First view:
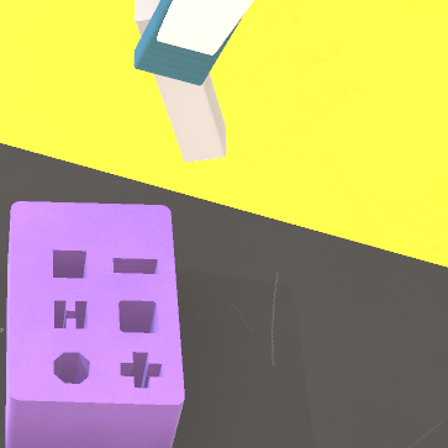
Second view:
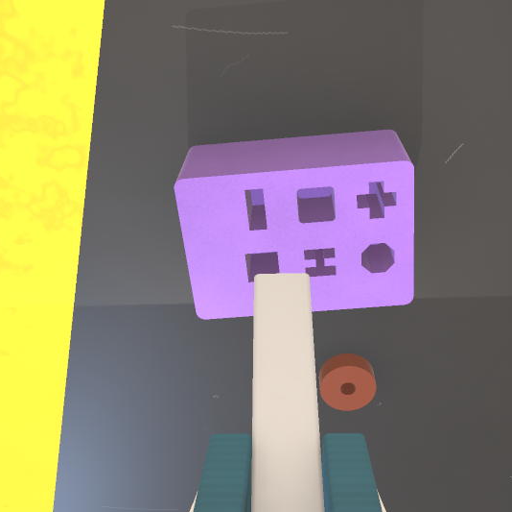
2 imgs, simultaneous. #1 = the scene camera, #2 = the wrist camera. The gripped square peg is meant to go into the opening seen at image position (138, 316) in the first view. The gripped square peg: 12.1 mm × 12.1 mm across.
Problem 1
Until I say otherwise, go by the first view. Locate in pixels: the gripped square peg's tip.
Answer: (204, 143)
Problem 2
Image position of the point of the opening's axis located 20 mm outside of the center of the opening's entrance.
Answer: (145, 280)
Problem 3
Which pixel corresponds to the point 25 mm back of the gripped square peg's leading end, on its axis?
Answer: (186, 85)
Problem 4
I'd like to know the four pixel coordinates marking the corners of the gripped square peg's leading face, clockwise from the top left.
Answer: (184, 130), (226, 124), (226, 157), (183, 162)
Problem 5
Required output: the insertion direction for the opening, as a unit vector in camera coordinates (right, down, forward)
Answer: [0.01, 0.60, 0.80]
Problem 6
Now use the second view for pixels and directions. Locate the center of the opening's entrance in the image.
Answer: (316, 205)
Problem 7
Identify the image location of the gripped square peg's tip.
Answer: (281, 291)
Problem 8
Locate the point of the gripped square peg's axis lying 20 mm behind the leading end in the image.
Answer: (283, 367)
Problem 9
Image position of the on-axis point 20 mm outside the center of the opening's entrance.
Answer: (319, 230)
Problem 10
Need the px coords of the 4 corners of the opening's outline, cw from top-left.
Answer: (296, 189), (333, 186), (335, 220), (299, 223)
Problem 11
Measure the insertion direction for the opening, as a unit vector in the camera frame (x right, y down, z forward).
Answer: [0.00, -0.46, 0.89]
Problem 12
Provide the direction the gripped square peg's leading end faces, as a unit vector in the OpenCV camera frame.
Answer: [-0.02, -0.74, 0.68]
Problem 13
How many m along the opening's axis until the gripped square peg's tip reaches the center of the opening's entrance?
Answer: 0.0742 m
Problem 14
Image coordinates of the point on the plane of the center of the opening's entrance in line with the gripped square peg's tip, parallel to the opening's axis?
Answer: (282, 175)
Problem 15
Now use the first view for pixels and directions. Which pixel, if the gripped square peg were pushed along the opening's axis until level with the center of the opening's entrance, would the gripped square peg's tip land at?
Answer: (172, 291)
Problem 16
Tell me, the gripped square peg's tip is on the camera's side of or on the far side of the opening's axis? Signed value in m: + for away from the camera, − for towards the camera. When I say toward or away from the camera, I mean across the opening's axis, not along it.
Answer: 0.0124
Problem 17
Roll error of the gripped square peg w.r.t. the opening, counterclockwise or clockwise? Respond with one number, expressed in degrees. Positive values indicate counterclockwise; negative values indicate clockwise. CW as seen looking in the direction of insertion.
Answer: -4.6
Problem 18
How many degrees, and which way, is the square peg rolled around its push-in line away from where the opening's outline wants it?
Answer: 4.6° clockwise.
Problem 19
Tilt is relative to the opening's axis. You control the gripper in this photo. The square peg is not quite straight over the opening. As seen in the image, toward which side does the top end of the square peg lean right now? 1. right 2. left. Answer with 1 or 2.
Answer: 2
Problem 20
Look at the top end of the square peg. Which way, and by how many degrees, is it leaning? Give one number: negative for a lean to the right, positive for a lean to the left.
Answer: +19.4°
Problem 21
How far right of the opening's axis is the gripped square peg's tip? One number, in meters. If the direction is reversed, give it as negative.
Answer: 0.0089
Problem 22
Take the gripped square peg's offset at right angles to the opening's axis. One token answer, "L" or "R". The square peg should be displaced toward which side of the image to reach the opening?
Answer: L
